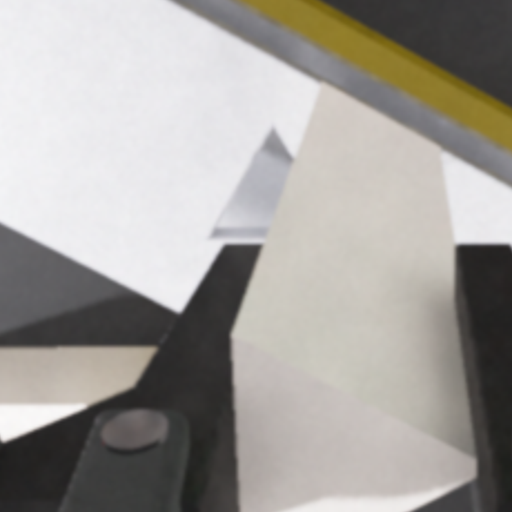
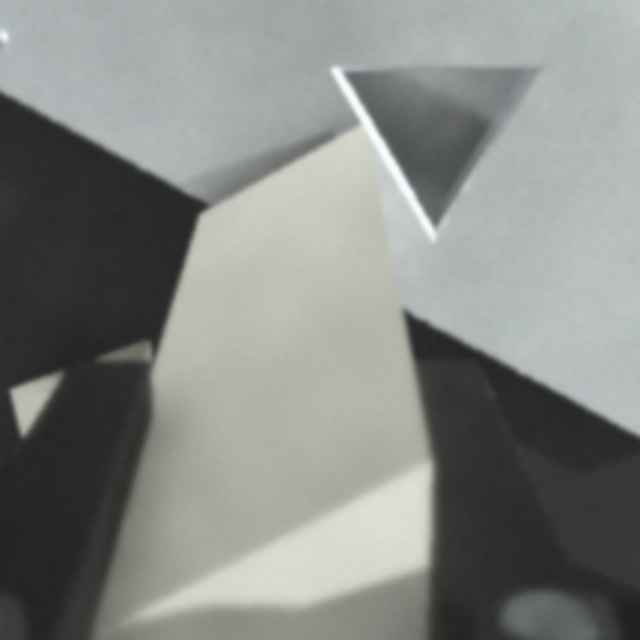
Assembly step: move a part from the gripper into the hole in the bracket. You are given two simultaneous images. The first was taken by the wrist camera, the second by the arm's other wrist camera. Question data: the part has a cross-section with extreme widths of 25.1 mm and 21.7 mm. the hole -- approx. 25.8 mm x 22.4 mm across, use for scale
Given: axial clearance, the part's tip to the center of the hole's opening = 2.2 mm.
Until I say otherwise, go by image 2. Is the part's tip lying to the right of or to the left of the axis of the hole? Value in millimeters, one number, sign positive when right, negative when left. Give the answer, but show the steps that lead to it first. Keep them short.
Tip at (310, 214), hole at (436, 126)
Gap along the axis ≈ 2.2 mm
Pushed straight in, it lands at (310, 209)
Its miss has a component of 139.6 px left
Scale that way ≈ 7.53 px/mm
Offset = 139.6 / 7.53 = 18.5 mm
Answer: -18.5
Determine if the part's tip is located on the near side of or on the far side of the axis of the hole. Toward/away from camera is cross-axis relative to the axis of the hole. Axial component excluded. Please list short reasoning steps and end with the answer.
Image 2: tip at (310, 214), hole at (436, 126)
Image 1: tip at (362, 147), hole at (275, 201)
Let g be the gap along the axis, d the offset away from image 2's camera, and s the offset to the right in image 2
s ≈ -18.5 mm
In image 2 it looks 4.0 mm out along the axis: 0.24 g + 0.94 d + 0.23 s = 4.0
In image 1 it looks -14.6 mm out along the axis: 0.38 g - 0.79 d + 0.48 s = -14.6
Solving: g = 2.1 mm, d = 8.2 mm
Answer: Far side
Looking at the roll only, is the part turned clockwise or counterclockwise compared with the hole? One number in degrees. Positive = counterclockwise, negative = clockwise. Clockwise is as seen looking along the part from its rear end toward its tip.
30
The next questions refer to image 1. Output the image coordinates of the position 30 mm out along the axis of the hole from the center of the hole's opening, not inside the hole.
(250, 270)
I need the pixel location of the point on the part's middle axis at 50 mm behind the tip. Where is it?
(348, 262)
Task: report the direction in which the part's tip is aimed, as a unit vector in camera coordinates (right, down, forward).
[0.00, -0.23, 0.97]
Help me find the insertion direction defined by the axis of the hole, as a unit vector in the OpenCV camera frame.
[0.00, -0.23, 0.97]
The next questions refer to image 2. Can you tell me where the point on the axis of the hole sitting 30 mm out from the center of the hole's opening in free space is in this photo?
(463, 187)
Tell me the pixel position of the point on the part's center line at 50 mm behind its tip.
(309, 370)
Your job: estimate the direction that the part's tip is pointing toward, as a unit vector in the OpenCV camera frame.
[0.00, -0.23, 0.97]
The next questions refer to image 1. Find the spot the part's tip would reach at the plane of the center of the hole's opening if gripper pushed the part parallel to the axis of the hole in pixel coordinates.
(362, 143)
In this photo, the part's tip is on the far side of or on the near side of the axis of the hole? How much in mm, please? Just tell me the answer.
Near side, 15.4 mm
